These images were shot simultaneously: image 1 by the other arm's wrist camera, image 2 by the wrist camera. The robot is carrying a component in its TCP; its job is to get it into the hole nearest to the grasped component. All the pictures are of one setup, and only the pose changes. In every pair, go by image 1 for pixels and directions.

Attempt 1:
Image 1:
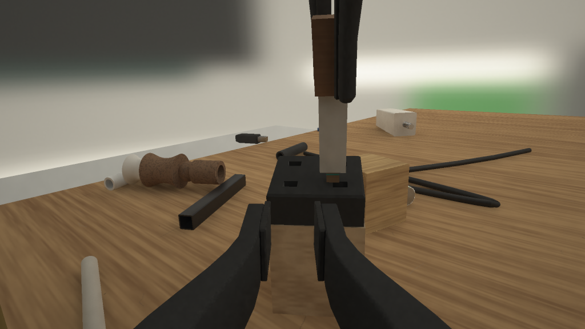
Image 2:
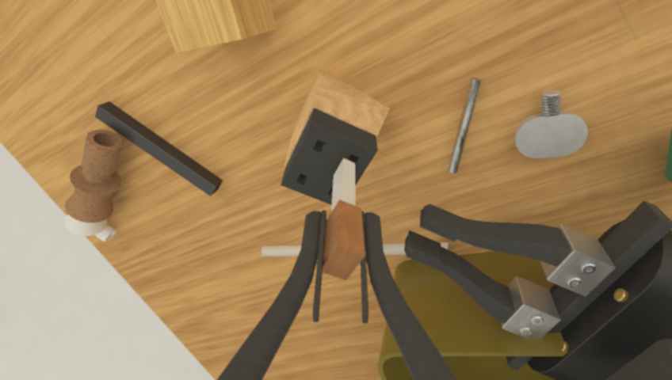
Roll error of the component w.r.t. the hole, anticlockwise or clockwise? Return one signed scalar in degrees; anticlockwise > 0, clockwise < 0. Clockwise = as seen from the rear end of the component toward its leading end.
0
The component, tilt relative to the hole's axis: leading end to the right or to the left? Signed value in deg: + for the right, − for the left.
0
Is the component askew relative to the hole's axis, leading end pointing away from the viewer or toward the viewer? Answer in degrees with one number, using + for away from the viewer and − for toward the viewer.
0
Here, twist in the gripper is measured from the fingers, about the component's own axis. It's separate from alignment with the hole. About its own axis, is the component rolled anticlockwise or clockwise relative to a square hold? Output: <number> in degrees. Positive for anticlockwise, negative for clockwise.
-25
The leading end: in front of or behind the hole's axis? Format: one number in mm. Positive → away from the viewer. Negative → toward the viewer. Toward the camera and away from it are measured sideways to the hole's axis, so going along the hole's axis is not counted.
3
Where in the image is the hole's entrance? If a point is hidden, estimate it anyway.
(340, 184)

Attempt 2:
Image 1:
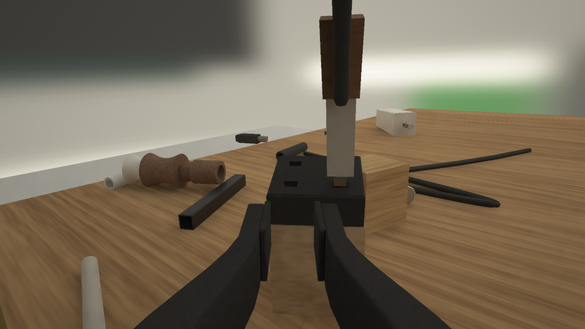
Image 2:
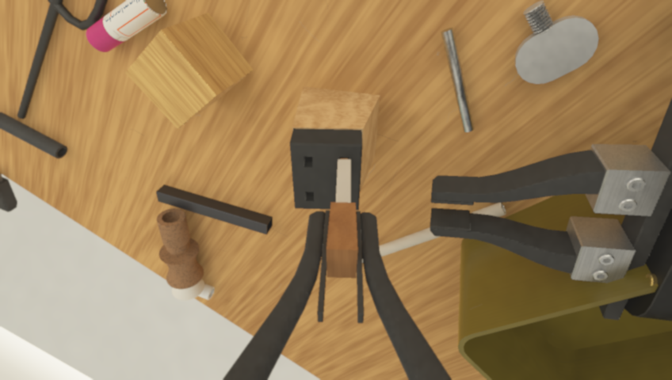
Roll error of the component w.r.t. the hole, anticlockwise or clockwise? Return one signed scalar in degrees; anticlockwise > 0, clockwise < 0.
0
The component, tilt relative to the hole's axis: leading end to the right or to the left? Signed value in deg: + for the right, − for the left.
0
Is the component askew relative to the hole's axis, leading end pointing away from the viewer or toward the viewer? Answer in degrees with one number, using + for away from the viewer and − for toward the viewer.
0
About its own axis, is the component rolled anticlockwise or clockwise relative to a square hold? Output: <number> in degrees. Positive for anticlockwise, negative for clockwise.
0
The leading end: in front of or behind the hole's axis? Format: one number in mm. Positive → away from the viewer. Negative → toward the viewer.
0
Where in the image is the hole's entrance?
(340, 184)

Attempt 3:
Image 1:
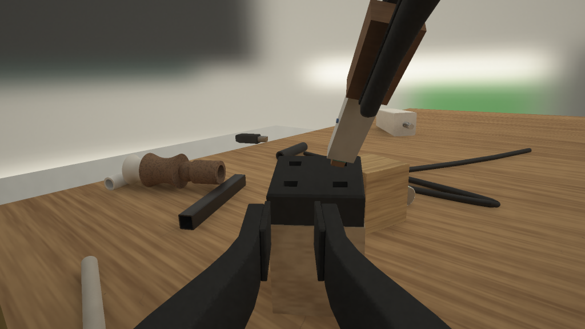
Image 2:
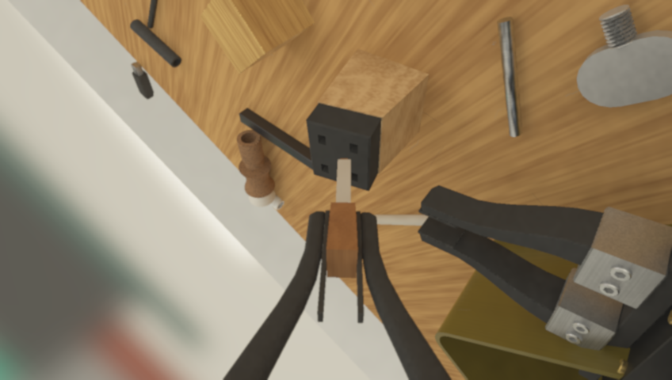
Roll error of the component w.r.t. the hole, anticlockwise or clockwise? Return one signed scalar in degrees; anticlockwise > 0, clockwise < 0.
0
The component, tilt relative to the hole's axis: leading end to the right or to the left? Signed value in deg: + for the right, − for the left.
-14
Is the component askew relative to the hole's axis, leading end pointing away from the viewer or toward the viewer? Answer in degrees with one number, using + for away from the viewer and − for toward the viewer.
23
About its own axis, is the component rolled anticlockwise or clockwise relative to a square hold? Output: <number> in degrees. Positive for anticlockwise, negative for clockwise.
0
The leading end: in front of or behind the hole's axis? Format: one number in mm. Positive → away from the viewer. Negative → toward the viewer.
1
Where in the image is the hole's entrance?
(340, 184)
